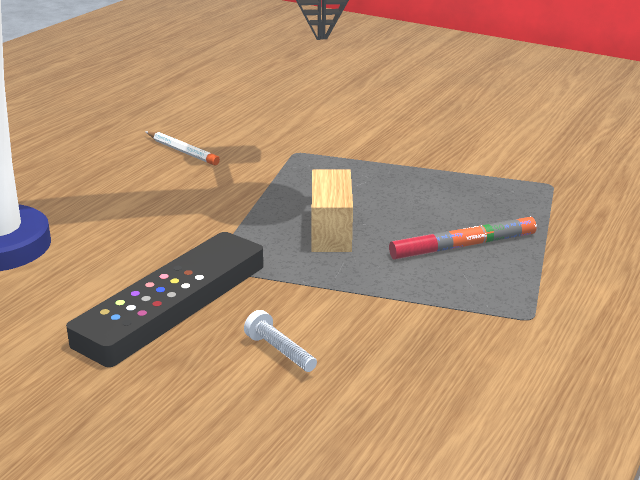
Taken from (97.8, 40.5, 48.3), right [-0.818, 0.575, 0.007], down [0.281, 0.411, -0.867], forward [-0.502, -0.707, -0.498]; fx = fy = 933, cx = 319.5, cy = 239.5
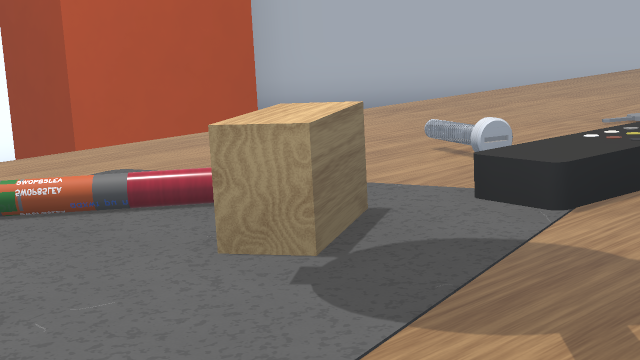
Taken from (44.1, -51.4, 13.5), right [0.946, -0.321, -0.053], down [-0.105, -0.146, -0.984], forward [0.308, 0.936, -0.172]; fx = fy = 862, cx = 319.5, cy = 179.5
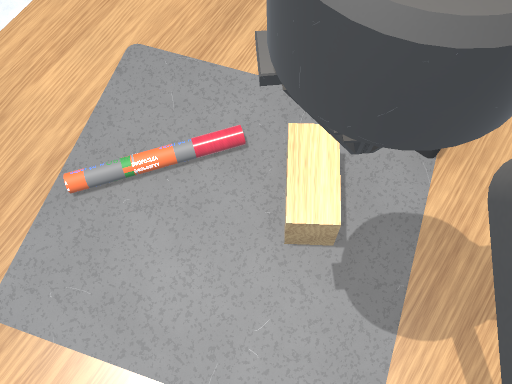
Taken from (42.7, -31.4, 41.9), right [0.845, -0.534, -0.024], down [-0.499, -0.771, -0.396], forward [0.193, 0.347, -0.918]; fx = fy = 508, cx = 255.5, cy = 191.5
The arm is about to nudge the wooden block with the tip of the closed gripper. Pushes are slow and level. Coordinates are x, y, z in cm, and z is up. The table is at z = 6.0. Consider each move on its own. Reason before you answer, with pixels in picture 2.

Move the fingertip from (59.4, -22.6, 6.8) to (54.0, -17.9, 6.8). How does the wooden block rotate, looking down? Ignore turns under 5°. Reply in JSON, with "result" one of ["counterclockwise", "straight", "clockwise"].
Center of mass: (296, 171)
Path: (466, 200) to (295, 195)
Looking along the push, its line passes 2.3 cm right of the center of mass.
Pushing on the right turns it counterclockwise.
Answer: {"result": "counterclockwise"}

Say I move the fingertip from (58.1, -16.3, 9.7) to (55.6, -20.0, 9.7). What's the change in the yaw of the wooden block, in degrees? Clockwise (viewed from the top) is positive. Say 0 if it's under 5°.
Center of mass: (296, 171)
Path: (368, 113) to (344, 126)
Looking along the push, its line passes 1.6 cm left of the center of mass.
Pushing on the left turns it clockwise.
Answer: 8

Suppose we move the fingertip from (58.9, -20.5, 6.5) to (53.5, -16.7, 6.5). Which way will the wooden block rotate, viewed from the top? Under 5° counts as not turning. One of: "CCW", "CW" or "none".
Center of mass: (296, 171)
Path: (429, 199) to (275, 199)
Looking along the push, its line passes 3.1 cm right of the center of mass.
Pushing on the right turns it counterclockwise.
Answer: CCW
